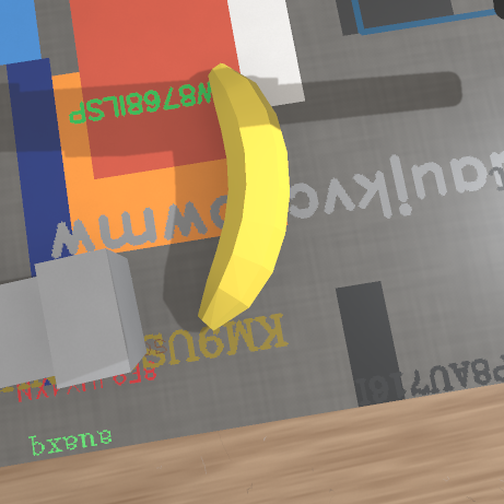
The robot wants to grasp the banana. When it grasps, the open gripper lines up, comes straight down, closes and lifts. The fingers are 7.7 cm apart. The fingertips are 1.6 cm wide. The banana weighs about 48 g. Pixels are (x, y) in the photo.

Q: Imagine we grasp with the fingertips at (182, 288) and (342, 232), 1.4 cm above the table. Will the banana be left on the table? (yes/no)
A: yes
